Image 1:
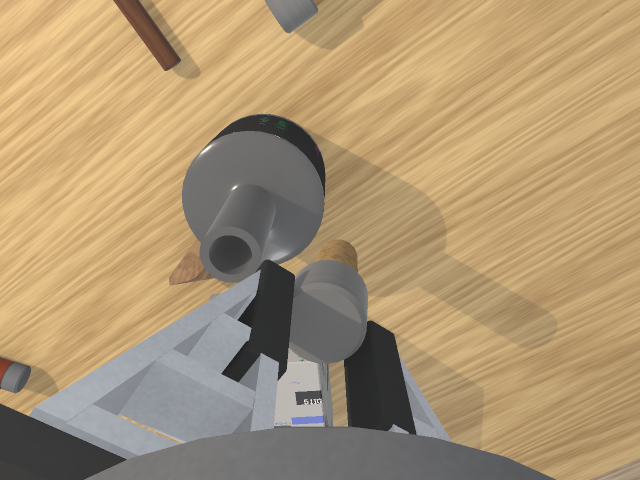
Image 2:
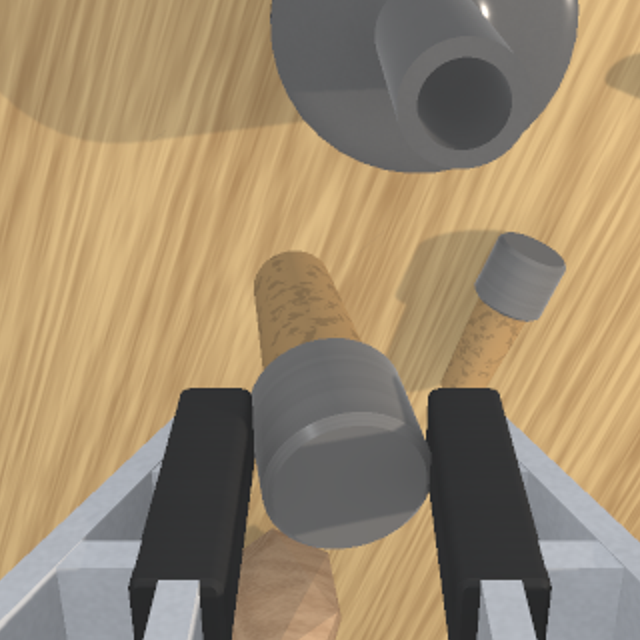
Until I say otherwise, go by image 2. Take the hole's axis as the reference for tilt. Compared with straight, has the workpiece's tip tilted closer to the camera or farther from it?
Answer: Closer to the camera.

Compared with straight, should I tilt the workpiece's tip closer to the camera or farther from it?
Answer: Farther from the camera.

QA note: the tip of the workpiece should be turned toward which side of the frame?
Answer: Right

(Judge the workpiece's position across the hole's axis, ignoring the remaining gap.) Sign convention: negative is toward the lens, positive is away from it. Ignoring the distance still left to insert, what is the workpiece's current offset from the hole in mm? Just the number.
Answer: 17.9

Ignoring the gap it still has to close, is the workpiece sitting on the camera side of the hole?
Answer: No

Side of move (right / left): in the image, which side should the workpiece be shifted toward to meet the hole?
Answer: Right

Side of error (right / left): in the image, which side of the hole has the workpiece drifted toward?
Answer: Left

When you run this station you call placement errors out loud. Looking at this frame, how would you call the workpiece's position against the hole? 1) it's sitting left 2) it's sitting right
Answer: 1
